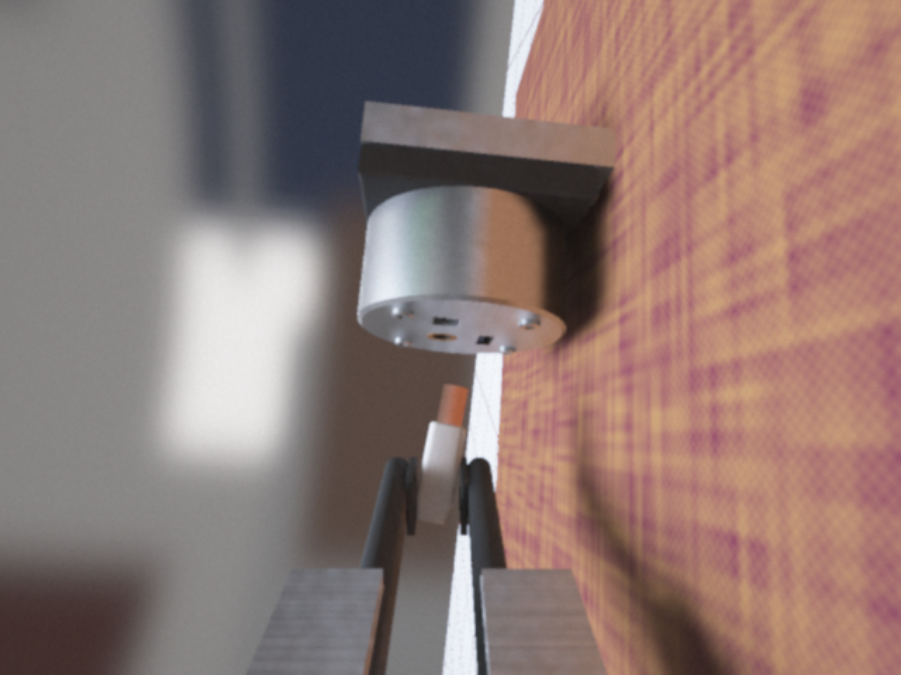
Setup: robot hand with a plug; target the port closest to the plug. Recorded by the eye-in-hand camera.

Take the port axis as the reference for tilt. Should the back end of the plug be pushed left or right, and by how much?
Right, 7°
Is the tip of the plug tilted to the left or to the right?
The tip is tilted to the right.
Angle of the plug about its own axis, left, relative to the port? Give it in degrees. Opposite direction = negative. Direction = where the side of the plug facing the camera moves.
5
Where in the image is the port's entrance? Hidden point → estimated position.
(446, 321)
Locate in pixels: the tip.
(456, 387)
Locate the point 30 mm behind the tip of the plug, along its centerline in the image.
(436, 488)
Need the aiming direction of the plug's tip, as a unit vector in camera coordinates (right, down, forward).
[0.19, -0.94, 0.28]
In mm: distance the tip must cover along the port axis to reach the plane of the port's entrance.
20.3 mm
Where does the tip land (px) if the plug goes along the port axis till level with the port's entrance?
(460, 323)
